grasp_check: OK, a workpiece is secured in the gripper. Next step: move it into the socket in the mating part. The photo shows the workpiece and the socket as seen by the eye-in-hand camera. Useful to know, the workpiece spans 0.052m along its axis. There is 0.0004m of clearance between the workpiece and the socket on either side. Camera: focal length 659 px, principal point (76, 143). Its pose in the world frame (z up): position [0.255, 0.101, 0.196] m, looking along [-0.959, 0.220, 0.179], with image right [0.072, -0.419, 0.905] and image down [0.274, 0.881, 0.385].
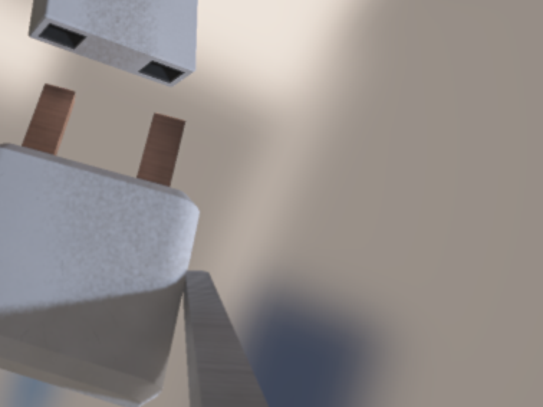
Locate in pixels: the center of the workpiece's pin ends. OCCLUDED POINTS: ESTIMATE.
(114, 105)
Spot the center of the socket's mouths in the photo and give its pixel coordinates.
(113, 54)
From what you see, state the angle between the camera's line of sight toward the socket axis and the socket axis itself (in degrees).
58°
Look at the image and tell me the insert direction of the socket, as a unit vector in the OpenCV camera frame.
[0.10, -0.91, 0.40]
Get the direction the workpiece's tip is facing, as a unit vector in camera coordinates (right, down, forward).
[0.28, -0.84, 0.47]
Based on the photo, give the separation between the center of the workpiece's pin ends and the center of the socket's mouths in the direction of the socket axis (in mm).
8 mm
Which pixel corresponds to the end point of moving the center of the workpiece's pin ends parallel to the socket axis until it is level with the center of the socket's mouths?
(117, 69)
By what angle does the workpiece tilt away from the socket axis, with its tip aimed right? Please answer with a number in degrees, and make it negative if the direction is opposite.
+10
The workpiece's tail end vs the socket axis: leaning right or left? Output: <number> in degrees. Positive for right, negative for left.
-10
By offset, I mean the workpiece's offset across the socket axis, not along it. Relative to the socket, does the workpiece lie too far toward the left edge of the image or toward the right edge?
It lies too far toward the right edge.
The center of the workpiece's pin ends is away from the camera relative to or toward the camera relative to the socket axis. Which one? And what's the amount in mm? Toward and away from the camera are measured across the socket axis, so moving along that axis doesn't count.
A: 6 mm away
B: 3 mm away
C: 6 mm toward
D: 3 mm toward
A
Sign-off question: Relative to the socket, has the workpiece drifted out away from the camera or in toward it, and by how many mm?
Out away from the camera, 6 mm
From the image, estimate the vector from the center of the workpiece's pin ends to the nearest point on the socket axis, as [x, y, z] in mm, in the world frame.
[4.1, -2.7, -2.7]
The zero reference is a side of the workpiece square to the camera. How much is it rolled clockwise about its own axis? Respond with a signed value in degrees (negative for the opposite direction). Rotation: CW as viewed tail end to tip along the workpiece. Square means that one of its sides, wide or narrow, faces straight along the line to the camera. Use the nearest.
-4
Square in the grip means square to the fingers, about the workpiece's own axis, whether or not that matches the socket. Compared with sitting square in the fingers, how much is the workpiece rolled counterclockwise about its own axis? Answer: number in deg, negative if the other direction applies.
-7
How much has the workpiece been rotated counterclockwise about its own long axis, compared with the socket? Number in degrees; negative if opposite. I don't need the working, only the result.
+25
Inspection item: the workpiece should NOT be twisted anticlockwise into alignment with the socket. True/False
True
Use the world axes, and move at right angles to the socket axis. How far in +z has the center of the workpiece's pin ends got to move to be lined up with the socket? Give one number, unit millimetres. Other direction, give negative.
-3
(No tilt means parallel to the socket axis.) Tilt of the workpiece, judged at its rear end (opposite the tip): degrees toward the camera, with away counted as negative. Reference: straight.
6°
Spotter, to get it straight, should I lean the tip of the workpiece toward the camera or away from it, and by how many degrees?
Toward the camera, 6°
